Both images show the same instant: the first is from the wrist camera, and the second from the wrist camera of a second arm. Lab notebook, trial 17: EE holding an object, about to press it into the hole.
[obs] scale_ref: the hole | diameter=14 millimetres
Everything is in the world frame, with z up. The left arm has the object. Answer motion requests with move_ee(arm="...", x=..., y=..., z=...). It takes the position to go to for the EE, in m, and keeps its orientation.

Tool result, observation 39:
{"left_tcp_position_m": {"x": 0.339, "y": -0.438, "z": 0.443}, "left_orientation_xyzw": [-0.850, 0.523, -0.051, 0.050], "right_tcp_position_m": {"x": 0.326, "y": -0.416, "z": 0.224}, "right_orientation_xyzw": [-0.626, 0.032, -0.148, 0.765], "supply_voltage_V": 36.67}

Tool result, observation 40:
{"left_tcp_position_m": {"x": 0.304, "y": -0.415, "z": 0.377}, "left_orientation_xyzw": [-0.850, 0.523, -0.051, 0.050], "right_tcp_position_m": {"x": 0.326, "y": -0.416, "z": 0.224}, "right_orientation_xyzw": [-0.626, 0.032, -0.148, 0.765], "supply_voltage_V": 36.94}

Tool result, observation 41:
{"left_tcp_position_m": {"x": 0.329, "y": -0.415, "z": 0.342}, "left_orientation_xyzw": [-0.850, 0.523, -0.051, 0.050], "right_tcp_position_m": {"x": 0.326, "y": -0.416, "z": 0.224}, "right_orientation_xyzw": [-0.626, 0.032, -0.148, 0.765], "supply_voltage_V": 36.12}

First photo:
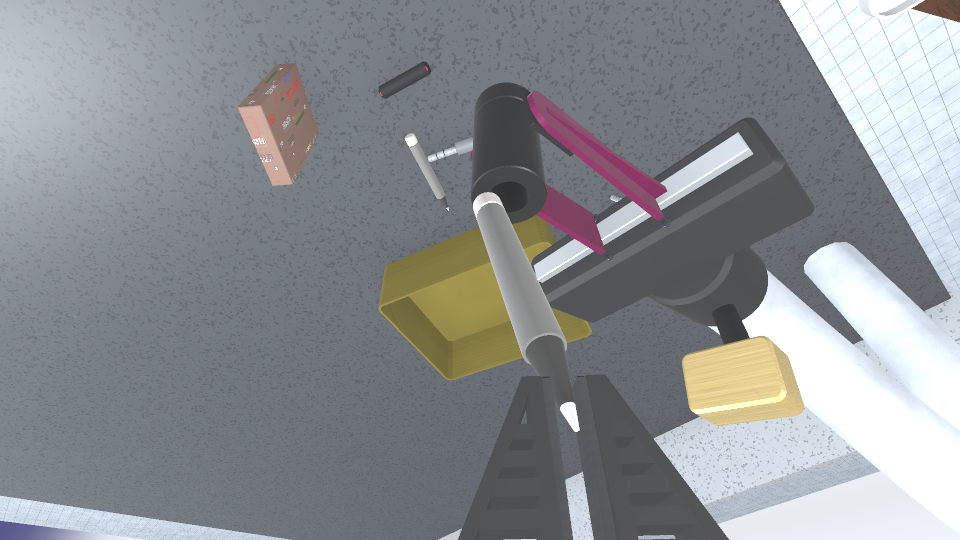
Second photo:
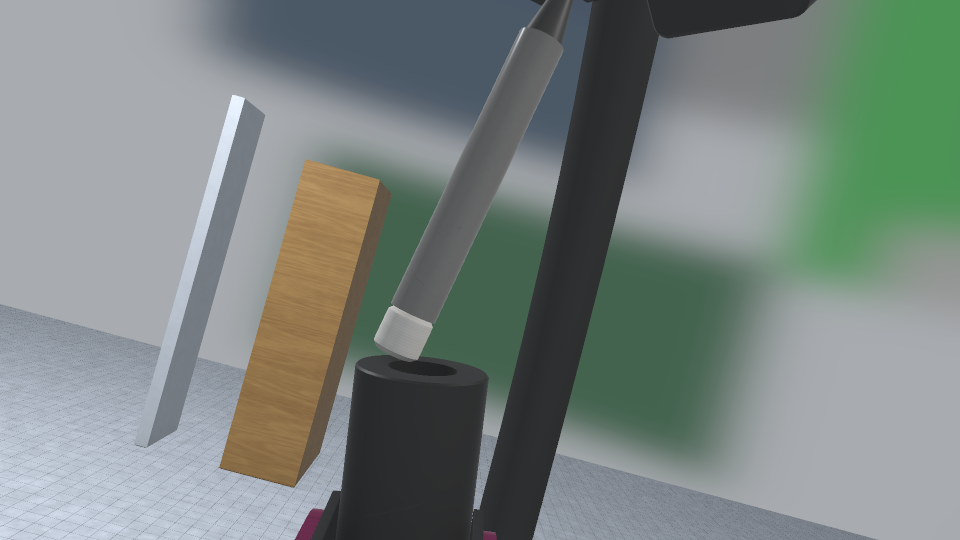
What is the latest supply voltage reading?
36.12 V

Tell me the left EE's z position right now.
0.342 m
